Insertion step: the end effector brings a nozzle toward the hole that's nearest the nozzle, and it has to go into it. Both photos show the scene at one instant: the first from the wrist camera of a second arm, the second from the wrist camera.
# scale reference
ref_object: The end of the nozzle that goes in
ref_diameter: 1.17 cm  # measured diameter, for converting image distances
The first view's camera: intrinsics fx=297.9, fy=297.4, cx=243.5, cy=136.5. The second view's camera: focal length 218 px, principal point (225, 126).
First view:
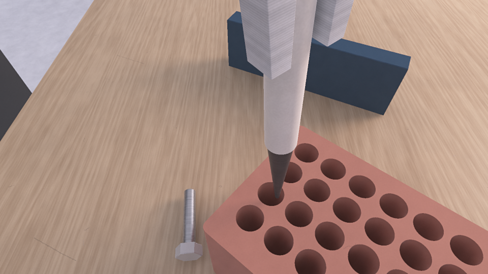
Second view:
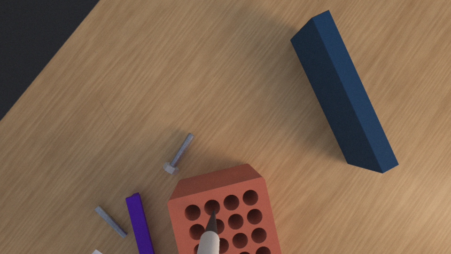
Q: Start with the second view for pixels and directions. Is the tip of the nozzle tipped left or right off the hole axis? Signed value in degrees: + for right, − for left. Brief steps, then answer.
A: Tip at (213, 211)
50 mm back along its center line: (210, 239)
If it were straight, that would be at (215, 239)
The difference has a component of 5.8 px left
At about 1.44 px/mm, that's 5.8 / 1.44 = 4.0 mm
Its rear end leans asin(4.0 / 50) = 5° that way, so its tip points right
=> 5
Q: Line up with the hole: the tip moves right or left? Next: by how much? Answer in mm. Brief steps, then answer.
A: Tip at (213, 211), hole at (212, 207)
Gap along the axis ≈ 0.2 mm
Pushed straight in, it lands at (213, 211)
Its miss has a component of 1.5 px right
Scale that way ≈ 1.08 px/mm
Offset = 1.5 / 1.08 = 1.4 mm
=> left, 1.4 mm
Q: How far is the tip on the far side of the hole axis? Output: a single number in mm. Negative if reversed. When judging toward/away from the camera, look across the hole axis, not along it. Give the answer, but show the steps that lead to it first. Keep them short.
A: The second view: tip at (213, 211), hole at (212, 207)
The first view: tip at (277, 196), hole at (270, 193)
Let g be the gap along the axis, d the offset away from the second view's camera, and s the offset to the right in the second view
s ≈ 1.4 mm
In the second view it looks 3.4 mm out along the axis: 0.35 g + 0.93 d - 0.01 s = 3.4
In the first view it looks -0.8 mm out along the axis: 0.48 g - 0.53 d + 0.69 s = -0.8
Solving: g = 0.3 mm, d = 3.6 mm
=> 3.6
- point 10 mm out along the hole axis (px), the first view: (272, 184)
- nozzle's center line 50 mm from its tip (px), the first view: (280, 144)
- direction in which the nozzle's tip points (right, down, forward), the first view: [0.06, 0.60, 0.80]
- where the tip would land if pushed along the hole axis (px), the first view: (277, 196)
